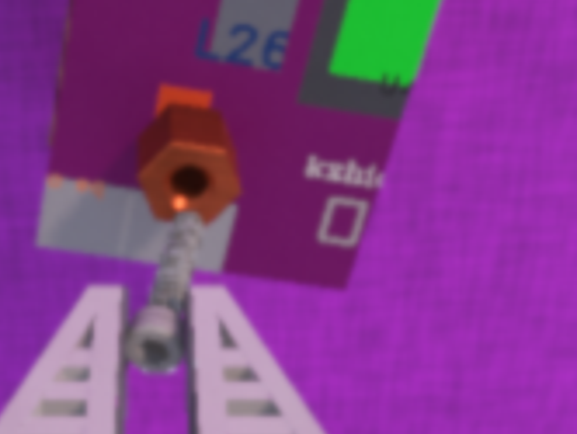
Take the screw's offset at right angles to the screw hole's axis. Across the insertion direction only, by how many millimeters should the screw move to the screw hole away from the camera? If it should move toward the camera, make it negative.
-6 mm
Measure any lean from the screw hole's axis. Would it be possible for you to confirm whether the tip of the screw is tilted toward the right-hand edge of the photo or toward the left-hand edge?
It is tilted toward the right-hand edge.
